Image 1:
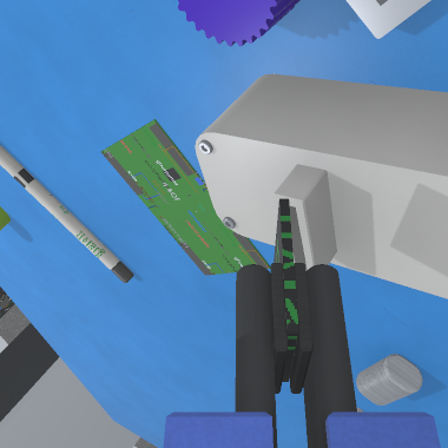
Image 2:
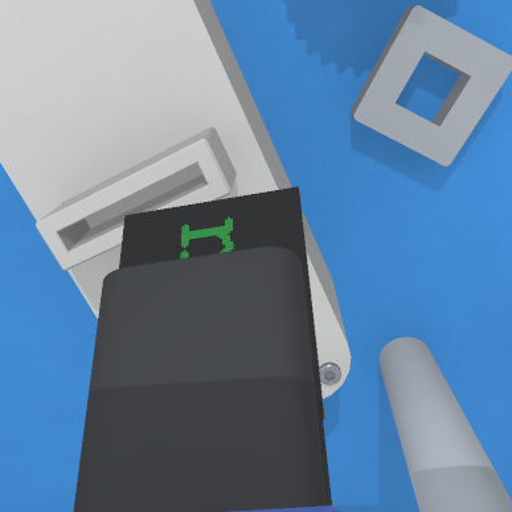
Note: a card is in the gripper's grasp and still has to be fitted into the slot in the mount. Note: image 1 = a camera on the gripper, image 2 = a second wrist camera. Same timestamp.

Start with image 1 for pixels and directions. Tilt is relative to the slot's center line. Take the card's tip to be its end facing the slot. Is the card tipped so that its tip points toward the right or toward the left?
Its tip points toward the left.
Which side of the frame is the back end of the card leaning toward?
Right
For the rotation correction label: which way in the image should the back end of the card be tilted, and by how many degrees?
Left, 31°
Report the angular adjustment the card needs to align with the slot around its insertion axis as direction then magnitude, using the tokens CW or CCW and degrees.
CCW 15
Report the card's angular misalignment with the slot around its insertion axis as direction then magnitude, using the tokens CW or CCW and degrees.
CW 15
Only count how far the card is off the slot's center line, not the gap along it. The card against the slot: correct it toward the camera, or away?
away
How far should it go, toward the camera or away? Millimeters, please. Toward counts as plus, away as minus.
-13 mm
